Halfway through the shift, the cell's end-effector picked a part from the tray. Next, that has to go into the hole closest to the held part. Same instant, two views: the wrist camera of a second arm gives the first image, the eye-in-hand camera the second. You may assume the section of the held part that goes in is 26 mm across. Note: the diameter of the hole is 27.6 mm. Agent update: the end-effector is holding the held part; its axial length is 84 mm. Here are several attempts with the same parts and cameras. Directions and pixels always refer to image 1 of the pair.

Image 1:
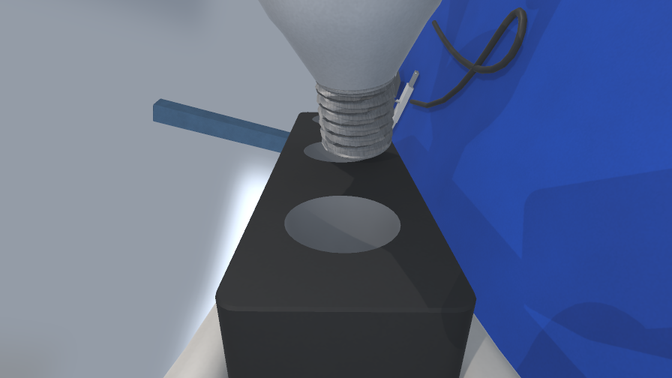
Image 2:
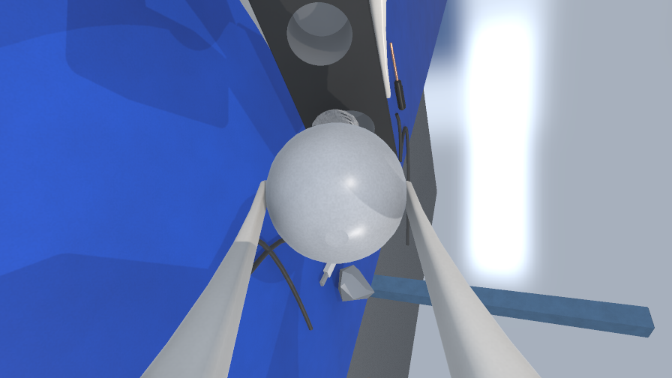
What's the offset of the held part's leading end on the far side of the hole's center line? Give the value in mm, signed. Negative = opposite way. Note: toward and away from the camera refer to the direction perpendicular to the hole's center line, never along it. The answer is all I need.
-6.3
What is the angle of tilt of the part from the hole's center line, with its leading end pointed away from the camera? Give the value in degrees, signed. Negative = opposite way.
+19

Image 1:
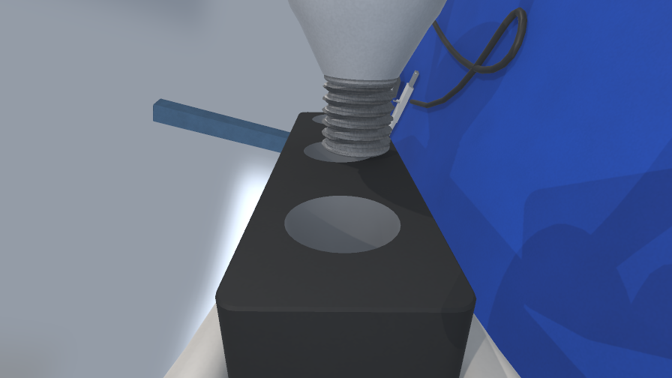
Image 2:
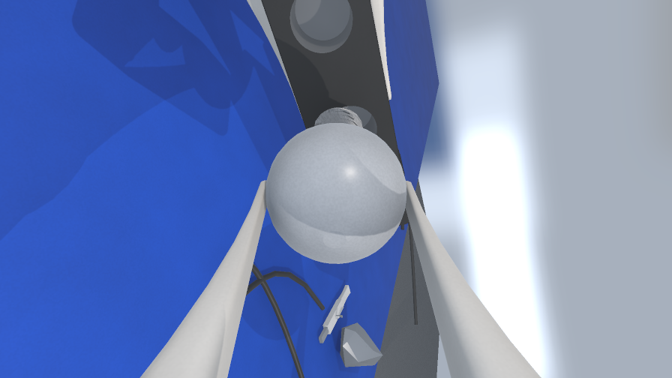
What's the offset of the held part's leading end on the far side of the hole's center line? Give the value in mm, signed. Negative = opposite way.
-3.2
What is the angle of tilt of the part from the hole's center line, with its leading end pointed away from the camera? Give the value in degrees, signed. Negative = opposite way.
+2
